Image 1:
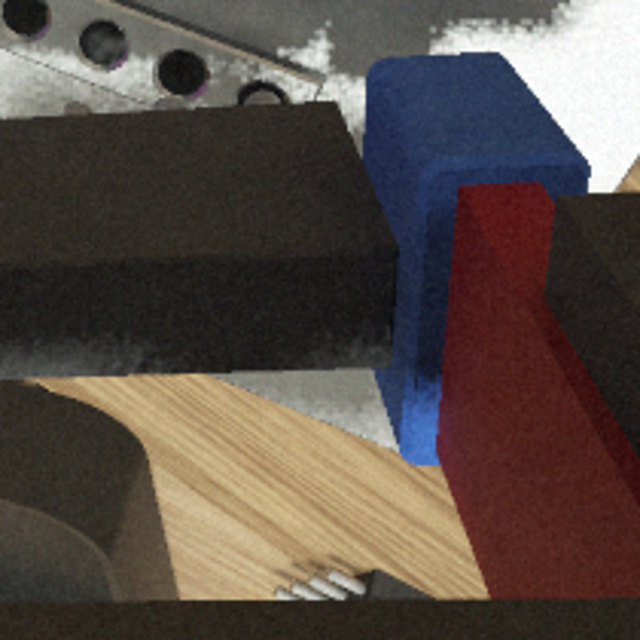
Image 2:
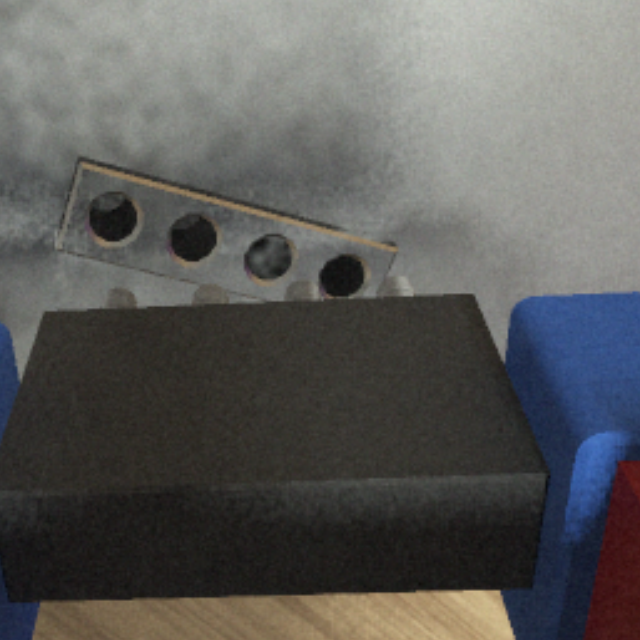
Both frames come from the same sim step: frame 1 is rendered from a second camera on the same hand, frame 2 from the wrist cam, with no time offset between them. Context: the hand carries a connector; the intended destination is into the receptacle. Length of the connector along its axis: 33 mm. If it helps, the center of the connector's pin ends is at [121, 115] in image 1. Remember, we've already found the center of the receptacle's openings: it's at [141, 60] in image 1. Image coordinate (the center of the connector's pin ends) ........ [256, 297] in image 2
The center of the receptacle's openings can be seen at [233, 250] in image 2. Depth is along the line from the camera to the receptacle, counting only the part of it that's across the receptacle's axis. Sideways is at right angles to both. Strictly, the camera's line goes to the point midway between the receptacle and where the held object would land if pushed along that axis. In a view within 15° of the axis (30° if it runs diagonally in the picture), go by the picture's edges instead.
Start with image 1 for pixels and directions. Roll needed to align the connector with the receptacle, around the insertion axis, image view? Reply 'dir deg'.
cw 22

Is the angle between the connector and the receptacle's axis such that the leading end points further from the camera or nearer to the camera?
further

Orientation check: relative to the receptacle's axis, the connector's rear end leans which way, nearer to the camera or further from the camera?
nearer

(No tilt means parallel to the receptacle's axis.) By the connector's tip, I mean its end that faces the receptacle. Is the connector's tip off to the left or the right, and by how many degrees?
The left, 10°
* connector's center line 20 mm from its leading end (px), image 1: [127, 225]
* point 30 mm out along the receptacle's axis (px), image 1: [76, 224]
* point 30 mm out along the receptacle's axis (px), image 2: [312, 402]
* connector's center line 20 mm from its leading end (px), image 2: [261, 426]
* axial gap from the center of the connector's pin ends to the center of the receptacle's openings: 11.4 mm
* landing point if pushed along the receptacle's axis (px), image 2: [231, 250]
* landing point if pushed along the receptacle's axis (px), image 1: [142, 61]
